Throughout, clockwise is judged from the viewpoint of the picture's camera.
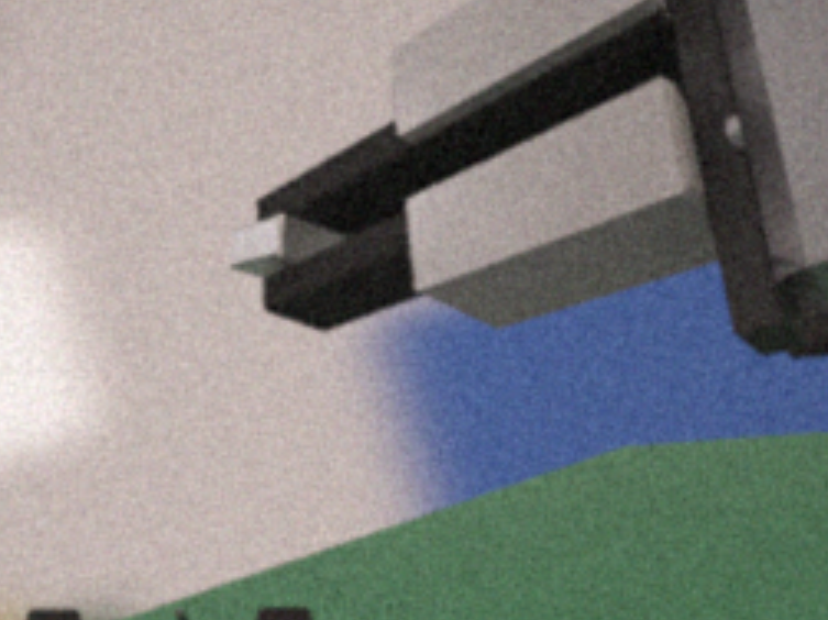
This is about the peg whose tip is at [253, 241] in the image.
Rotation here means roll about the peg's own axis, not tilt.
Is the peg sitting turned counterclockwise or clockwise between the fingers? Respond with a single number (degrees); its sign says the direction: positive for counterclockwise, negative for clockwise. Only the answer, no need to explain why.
-9.9
